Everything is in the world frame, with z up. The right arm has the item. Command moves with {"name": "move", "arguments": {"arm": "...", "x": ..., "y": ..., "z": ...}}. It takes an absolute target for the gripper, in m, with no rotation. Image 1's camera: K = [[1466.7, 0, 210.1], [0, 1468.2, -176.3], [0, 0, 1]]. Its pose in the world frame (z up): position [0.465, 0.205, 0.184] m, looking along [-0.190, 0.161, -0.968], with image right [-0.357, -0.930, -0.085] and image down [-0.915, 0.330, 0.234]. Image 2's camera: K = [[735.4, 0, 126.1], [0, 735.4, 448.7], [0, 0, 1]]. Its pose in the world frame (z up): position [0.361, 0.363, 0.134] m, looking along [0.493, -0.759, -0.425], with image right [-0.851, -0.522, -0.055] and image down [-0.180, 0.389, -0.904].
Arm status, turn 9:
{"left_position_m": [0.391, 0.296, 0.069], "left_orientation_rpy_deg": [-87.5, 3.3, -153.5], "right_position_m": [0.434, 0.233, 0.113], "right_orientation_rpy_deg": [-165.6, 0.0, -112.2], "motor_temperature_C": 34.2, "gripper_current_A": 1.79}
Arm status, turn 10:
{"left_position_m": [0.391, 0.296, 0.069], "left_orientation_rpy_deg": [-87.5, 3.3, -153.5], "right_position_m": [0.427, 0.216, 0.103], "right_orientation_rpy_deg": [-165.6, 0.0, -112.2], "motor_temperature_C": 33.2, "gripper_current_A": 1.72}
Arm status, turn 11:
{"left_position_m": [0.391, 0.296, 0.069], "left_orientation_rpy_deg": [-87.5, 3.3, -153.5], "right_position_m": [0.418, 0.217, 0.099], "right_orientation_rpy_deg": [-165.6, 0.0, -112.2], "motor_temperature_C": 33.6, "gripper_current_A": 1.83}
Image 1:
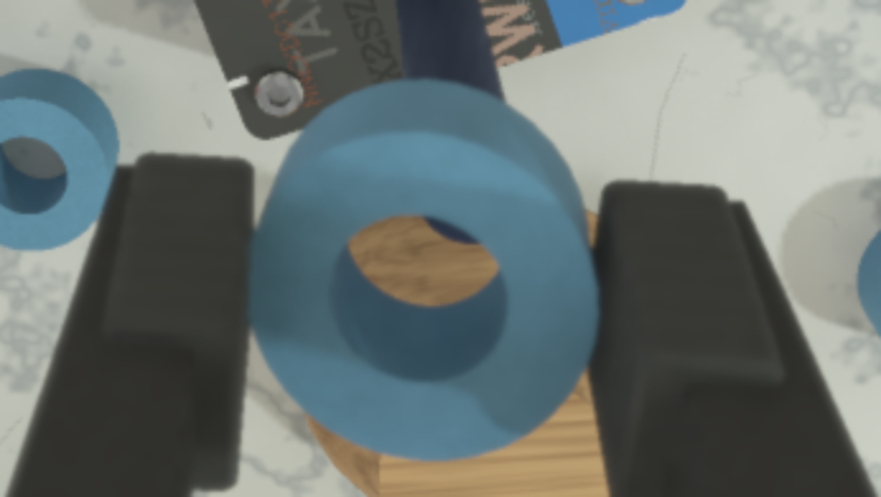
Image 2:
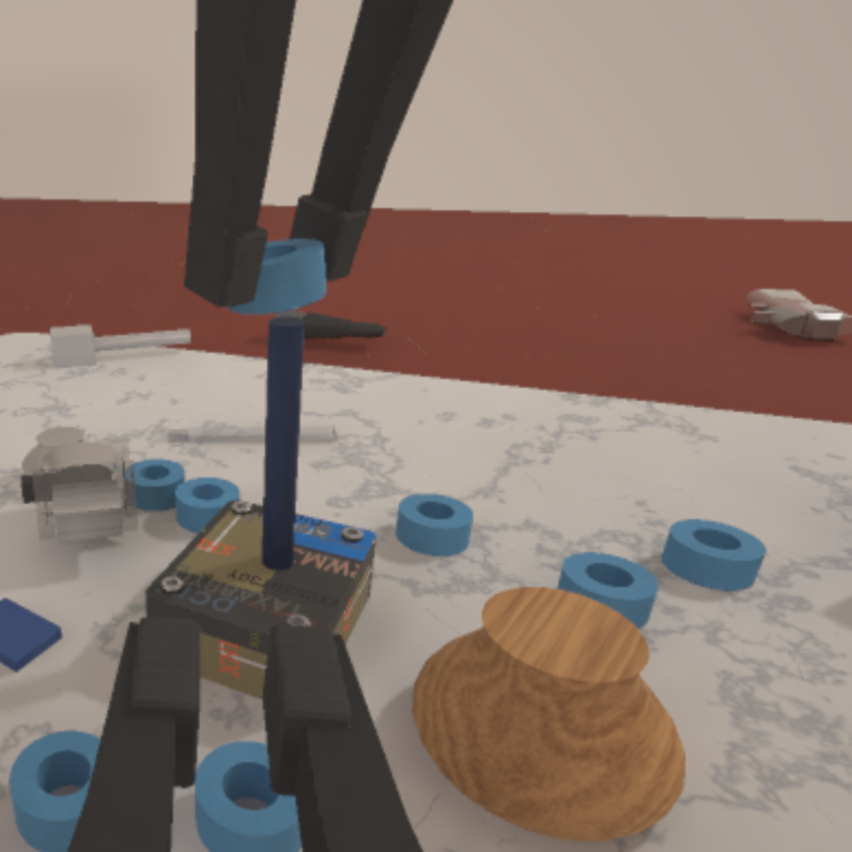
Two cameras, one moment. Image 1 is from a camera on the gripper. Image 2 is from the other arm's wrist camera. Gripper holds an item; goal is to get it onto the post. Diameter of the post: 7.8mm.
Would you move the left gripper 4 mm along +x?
{"name": "move", "arguments": {"arm": "left", "x": 0.395, "y": 0.296, "z": 0.069}}

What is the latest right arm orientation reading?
[-165.6, 0.0, -112.2]
